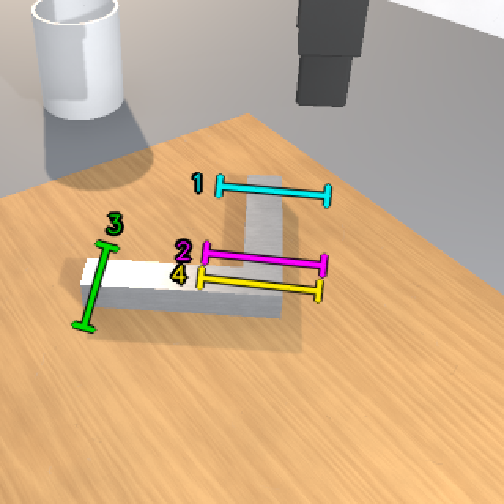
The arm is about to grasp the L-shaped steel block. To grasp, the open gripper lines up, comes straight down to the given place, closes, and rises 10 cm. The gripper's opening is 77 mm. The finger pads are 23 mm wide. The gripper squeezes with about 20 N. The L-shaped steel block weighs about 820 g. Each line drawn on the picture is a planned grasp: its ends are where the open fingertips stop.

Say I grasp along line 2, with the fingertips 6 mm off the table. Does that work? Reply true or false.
true
